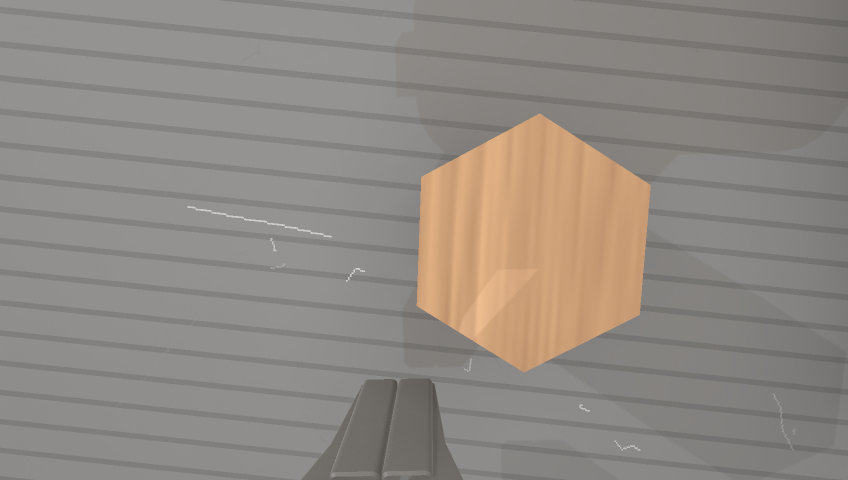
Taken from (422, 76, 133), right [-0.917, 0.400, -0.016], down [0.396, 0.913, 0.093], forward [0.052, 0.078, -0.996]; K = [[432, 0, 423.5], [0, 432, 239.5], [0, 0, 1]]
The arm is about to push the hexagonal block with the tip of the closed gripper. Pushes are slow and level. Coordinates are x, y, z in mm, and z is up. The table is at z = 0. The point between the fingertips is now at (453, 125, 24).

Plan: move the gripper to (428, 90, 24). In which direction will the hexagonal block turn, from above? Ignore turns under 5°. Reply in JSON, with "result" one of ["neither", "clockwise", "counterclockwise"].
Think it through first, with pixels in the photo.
The push goes from (399, 416) to (433, 258).
In the photo, it goes mostly up.
The center of mass is at (512, 237).
The push's line passes left of the center of mass.
Pushing up, left of the center of mass, turns it clockwise.
Answer: {"result": "clockwise"}
